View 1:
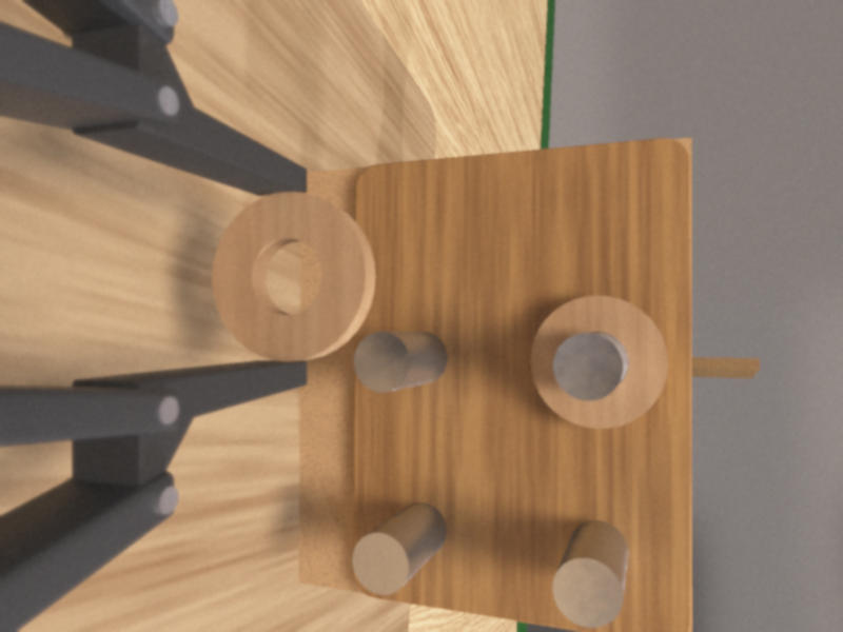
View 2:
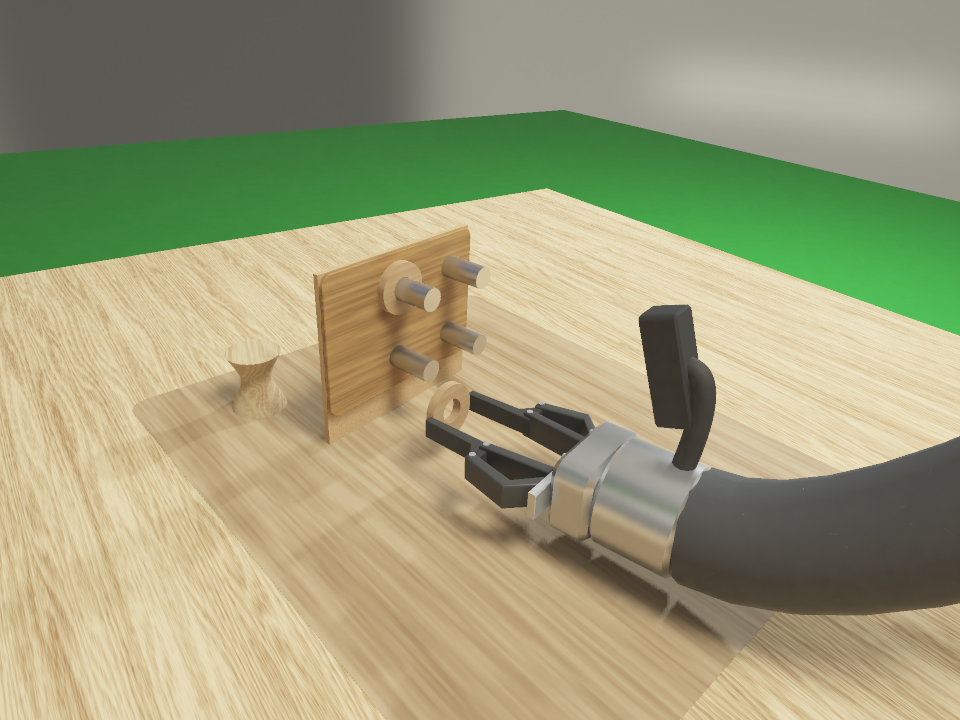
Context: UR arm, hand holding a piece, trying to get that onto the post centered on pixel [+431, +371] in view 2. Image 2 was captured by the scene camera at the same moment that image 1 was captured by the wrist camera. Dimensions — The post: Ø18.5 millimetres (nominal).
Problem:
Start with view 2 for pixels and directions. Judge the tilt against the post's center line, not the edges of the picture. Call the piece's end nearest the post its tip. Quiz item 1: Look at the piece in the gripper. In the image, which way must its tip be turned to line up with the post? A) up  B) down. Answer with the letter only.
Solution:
A
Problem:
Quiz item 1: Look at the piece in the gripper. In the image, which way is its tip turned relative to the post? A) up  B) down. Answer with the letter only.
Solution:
B
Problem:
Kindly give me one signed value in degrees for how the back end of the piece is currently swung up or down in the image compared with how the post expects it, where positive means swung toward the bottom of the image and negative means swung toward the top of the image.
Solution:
-3°
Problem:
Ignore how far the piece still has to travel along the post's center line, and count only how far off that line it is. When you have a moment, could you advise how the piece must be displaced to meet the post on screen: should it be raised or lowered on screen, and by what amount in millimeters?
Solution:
Raised, 20.7 mm
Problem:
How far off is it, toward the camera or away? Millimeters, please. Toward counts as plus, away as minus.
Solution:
+12.5 mm
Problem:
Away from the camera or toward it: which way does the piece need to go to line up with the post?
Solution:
away
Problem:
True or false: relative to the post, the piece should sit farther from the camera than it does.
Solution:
True
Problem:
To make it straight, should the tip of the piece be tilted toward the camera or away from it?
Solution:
The tip should be tilted 2° toward the camera.
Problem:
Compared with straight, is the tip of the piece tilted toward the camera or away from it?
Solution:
The tip is tilted 2° away from the camera.
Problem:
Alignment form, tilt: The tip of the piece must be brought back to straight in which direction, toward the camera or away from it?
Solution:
The tip must be brought back 2° toward the camera.
